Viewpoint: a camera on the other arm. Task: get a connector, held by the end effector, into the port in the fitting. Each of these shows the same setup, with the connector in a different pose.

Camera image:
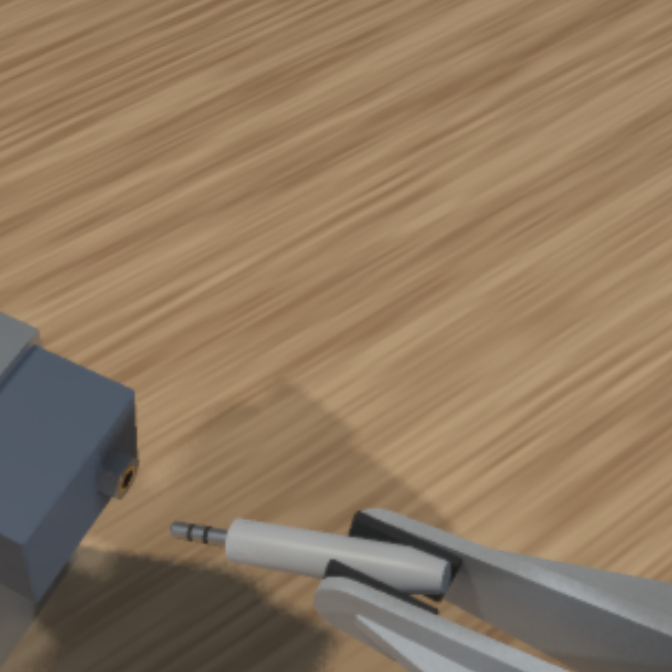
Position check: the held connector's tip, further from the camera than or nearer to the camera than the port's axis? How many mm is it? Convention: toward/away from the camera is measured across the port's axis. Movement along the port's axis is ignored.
2.5 mm nearer
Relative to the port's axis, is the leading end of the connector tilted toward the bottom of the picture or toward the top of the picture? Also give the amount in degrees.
14° down
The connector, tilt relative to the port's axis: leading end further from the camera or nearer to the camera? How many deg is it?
17° further
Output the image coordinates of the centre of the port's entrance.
(127, 479)

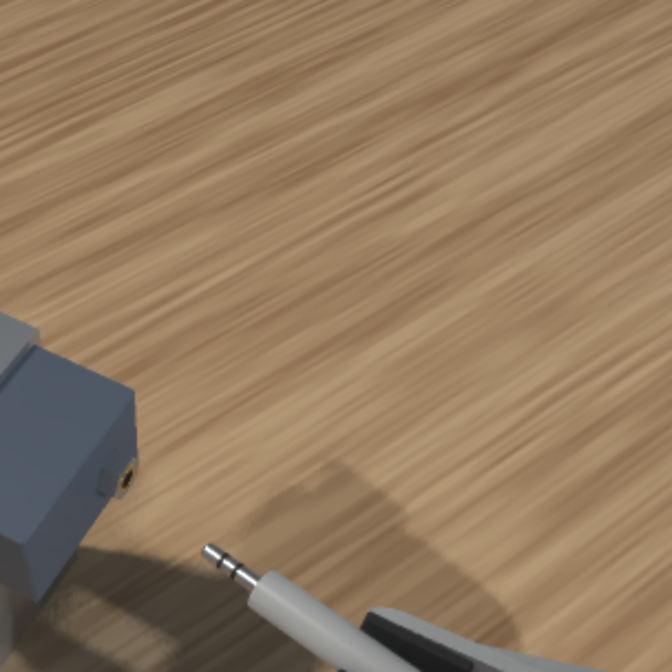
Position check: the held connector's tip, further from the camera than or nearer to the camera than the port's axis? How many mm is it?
2.9 mm nearer
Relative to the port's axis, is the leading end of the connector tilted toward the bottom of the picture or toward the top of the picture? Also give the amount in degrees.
8° up
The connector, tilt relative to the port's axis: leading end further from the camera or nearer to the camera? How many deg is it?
10° further
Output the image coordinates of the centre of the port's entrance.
(127, 479)

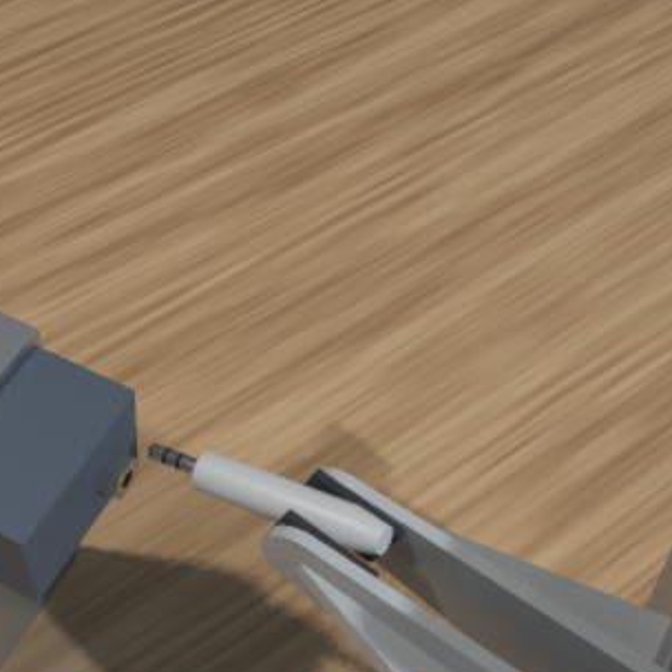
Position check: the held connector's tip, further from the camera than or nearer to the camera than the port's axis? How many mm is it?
4.5 mm further
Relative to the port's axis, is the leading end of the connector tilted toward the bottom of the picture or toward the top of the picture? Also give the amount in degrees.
3° down
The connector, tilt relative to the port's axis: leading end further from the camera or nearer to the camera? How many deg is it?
18° further
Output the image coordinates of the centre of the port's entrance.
(127, 479)

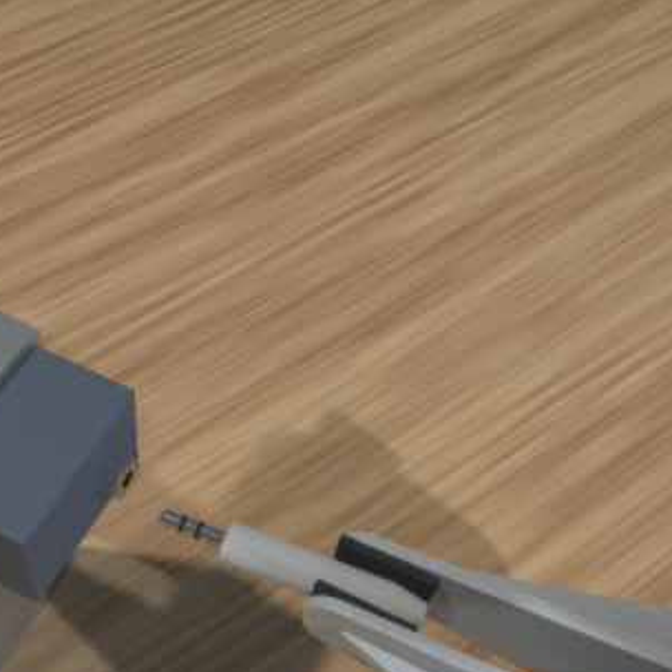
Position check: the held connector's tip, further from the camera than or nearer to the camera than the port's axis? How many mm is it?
0.1 mm nearer
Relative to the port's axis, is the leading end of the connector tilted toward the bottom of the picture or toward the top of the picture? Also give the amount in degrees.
5° down
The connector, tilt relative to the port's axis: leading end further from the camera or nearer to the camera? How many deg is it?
3° nearer
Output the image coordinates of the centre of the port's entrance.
(127, 479)

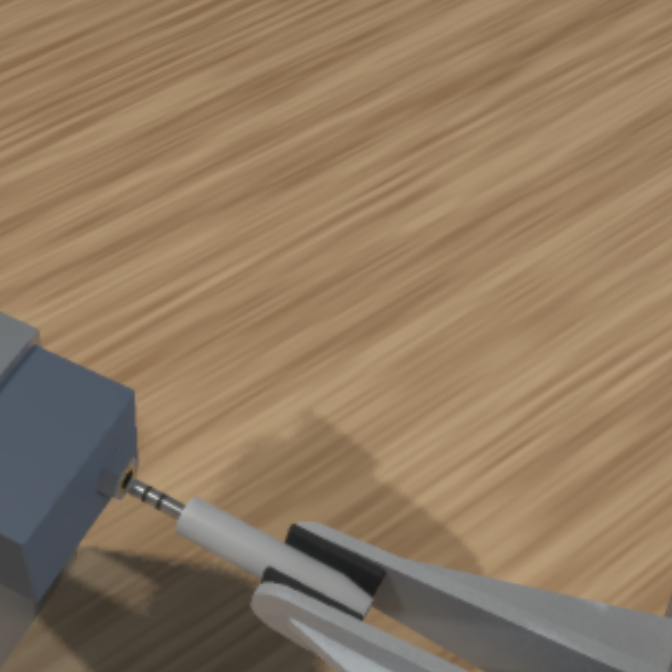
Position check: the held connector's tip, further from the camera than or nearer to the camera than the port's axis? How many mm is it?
1.6 mm further
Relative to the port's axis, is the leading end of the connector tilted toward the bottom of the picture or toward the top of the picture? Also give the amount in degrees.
2° up
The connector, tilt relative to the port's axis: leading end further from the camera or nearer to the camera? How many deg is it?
1° further
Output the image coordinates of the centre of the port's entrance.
(127, 479)

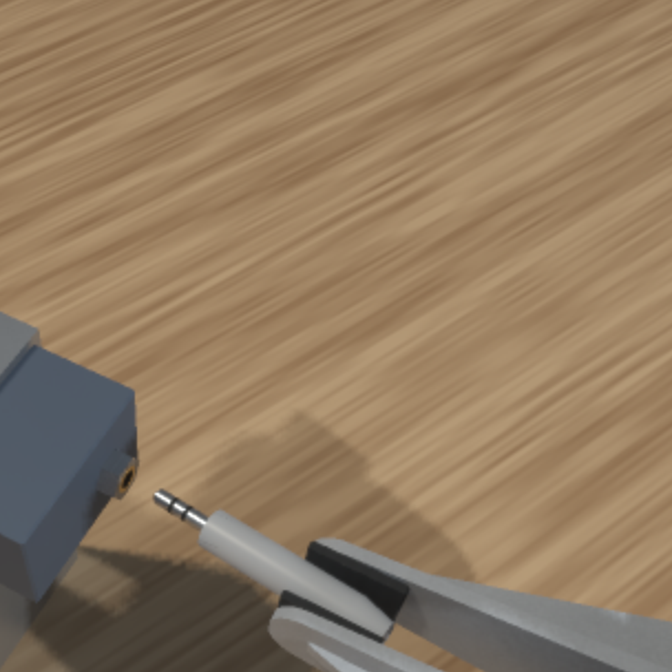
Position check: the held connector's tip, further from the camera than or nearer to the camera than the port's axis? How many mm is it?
2.9 mm further
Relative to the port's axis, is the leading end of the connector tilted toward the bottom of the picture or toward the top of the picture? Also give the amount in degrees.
5° up
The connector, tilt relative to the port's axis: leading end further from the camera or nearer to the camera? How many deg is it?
9° further
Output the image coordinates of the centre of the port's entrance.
(127, 479)

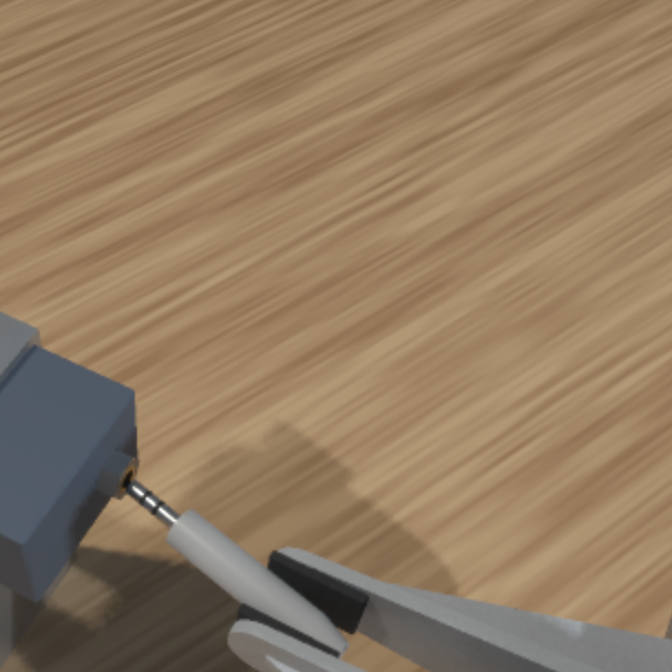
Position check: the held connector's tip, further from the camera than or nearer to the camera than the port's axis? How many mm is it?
0.9 mm further
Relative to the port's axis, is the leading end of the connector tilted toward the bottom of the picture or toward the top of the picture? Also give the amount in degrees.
12° up
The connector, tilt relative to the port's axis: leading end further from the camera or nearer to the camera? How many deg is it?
5° further
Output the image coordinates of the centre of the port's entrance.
(127, 479)

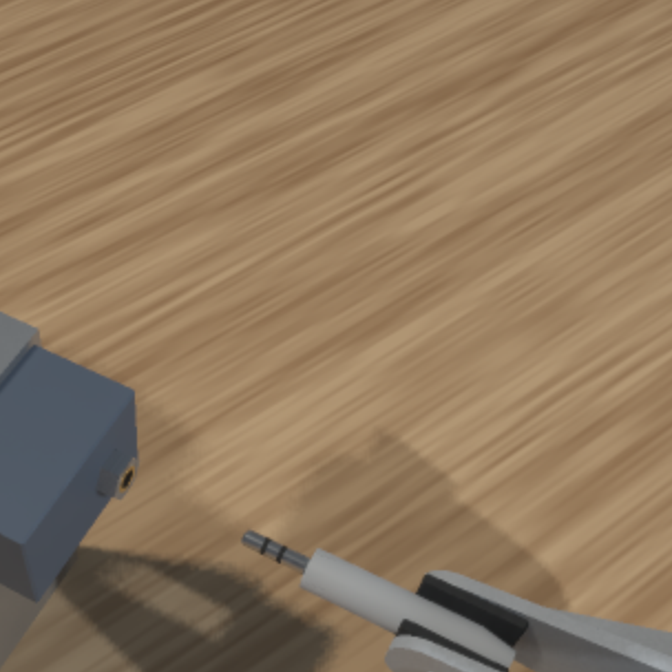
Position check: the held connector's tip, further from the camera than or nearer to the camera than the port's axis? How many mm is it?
0.0 mm
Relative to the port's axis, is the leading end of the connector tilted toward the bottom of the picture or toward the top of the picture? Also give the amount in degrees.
0°
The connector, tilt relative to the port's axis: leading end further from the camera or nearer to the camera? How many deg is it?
0°
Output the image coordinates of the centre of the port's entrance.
(127, 479)
